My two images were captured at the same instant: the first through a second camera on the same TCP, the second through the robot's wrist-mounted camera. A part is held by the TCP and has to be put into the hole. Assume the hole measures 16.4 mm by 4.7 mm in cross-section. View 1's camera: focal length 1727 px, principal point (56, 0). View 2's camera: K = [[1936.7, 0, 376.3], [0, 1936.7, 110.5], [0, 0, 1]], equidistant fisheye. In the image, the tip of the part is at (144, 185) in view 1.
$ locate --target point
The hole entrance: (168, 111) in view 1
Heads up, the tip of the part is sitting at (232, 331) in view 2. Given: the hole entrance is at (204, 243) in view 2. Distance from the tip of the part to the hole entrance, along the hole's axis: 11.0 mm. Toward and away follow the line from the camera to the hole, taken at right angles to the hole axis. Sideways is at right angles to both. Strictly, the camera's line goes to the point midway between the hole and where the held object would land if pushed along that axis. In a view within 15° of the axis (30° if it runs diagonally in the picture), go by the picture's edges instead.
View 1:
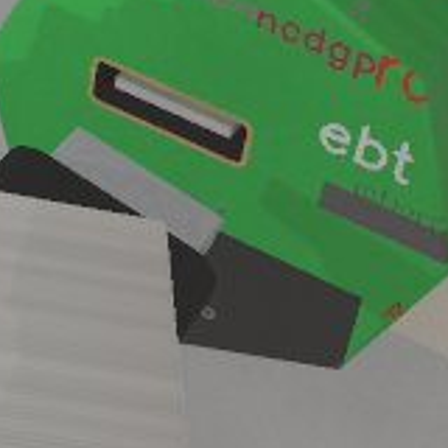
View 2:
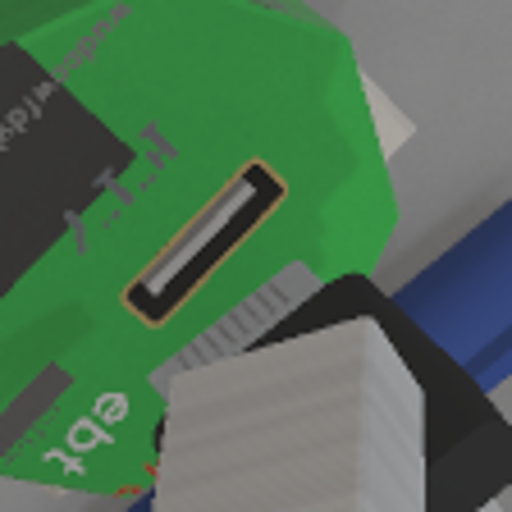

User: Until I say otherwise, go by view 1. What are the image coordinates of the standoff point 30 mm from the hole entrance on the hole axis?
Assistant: (4, 290)
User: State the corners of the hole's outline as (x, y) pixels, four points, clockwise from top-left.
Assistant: (98, 59), (249, 126), (240, 164), (92, 97)
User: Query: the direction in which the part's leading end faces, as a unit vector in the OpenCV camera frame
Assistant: [0.51, -0.45, 0.73]
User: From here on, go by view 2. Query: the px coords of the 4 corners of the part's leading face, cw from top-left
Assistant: (144, 375), (296, 256), (318, 288), (169, 406)
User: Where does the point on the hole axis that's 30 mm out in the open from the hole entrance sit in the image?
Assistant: (368, 421)
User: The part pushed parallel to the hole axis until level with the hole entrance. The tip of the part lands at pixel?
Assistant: (179, 270)
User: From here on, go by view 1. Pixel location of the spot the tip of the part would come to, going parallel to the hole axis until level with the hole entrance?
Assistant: (198, 124)
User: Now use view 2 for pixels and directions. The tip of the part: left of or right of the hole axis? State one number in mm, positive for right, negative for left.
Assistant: -3.2
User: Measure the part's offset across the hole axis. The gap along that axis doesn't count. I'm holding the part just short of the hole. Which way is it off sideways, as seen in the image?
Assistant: Left.
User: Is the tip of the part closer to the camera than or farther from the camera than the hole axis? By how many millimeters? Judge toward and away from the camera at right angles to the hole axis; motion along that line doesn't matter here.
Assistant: 0.4 mm farther
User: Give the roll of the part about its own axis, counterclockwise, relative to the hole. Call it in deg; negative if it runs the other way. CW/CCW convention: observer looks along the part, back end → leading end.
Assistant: -10
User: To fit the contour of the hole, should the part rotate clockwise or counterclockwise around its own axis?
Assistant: counterclockwise
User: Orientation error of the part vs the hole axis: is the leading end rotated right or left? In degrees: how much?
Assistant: 0°
